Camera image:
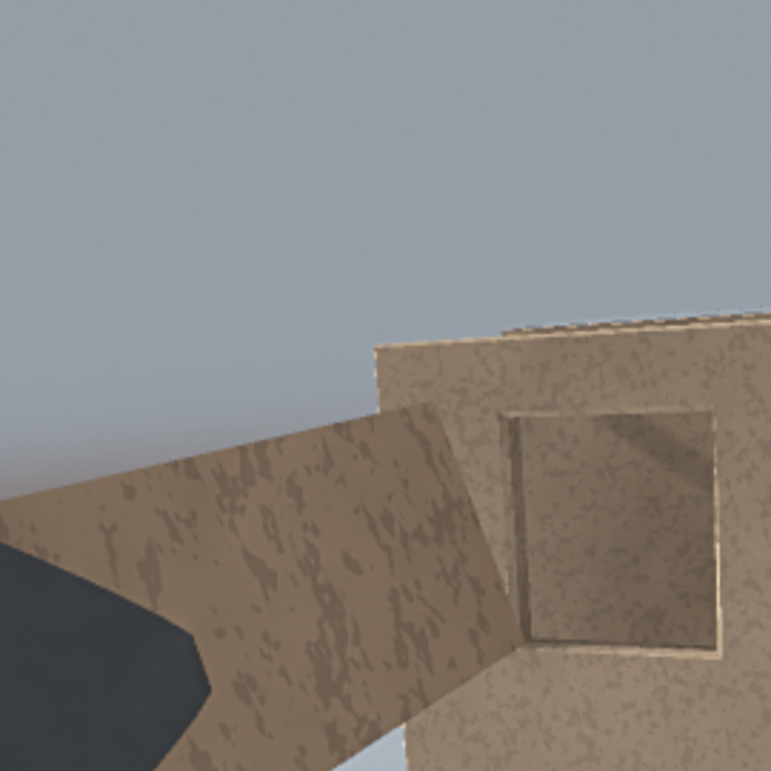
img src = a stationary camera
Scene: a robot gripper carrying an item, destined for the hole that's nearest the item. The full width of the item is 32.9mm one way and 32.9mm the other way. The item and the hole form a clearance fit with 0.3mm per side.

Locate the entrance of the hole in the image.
[608, 533]
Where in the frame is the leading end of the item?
[371, 566]
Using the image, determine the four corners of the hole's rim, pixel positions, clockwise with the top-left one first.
[504, 418], [709, 411], [715, 652], [517, 642]
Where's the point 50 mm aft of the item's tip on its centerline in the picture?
[202, 639]
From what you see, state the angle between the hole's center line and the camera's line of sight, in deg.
31 degrees
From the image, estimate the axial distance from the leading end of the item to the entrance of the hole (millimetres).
41.3 mm
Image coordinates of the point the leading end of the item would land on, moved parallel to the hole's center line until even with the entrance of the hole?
[535, 523]
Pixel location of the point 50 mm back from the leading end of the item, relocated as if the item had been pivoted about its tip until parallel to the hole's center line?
[106, 636]
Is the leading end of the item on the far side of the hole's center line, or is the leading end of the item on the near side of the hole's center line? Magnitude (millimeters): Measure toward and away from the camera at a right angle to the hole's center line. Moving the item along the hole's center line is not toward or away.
Far side, 11.7 mm
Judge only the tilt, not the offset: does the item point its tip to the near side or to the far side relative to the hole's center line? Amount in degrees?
Far side, 15 degrees
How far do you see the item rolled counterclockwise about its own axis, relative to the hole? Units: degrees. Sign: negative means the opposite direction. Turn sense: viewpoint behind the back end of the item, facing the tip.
19
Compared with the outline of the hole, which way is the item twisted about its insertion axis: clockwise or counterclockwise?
It's twisted counterclockwise.
